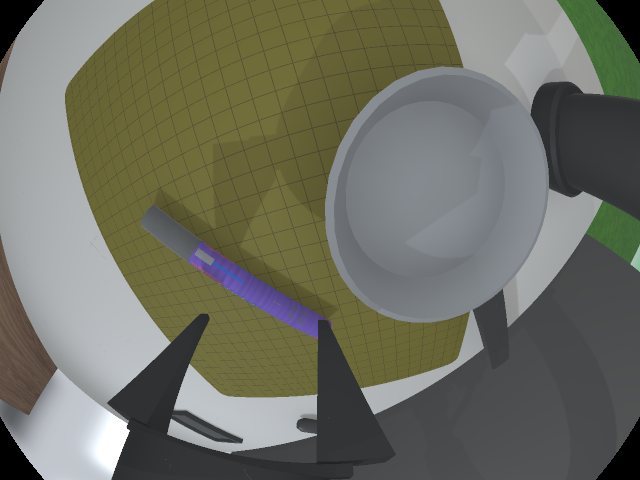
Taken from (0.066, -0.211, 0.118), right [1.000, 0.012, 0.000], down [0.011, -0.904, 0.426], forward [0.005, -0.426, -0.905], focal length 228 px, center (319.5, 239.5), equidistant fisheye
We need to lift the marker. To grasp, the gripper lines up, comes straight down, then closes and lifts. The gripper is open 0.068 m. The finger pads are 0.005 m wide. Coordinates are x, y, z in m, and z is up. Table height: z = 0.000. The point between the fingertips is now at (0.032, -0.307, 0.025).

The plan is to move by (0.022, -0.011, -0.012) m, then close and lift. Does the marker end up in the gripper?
No.

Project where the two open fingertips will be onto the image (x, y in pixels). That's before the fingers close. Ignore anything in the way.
(248, 319) and (351, 320)

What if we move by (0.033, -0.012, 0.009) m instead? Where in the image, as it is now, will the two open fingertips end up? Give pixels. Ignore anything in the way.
(258, 344) and (374, 344)

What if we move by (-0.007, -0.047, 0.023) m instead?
(210, 383) and (306, 393)

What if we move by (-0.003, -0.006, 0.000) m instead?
(206, 322) and (312, 328)

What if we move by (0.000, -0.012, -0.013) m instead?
(220, 315) and (318, 320)

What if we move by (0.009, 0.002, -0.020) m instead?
(230, 295) and (332, 297)
